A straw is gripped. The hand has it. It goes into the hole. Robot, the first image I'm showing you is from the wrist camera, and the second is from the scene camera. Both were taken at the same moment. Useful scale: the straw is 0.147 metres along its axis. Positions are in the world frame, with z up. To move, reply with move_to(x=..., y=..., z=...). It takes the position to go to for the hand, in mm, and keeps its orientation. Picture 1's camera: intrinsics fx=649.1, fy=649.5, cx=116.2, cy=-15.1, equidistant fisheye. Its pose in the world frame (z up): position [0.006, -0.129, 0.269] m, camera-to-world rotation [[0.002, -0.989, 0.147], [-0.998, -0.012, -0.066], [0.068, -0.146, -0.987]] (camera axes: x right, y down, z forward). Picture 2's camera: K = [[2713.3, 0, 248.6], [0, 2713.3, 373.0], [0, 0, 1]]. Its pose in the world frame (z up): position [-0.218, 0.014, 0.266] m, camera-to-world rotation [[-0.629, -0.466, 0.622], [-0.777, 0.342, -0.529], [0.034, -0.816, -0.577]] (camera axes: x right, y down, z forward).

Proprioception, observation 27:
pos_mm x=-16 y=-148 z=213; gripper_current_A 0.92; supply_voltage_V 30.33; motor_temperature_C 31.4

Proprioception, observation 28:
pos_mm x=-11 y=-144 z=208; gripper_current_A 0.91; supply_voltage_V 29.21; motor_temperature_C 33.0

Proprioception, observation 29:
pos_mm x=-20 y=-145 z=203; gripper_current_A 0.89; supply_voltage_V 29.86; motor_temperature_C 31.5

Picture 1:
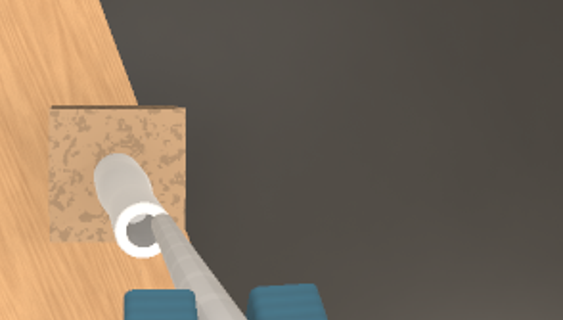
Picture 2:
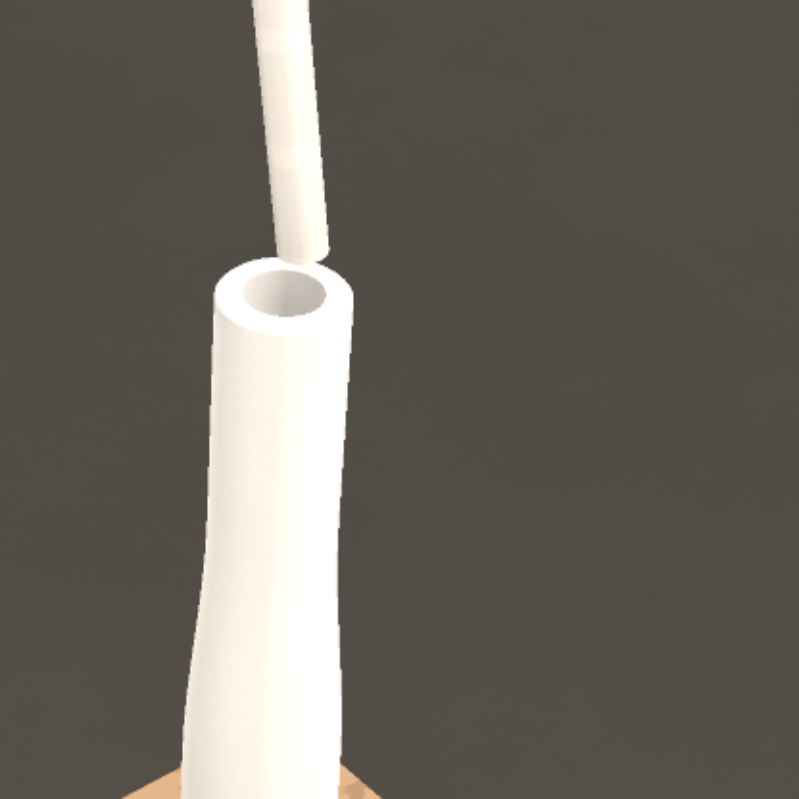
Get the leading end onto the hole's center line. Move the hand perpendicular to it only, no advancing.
move_to(x=-22, y=-141, z=203)
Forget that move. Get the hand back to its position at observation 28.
move_to(x=-11, y=-144, z=208)
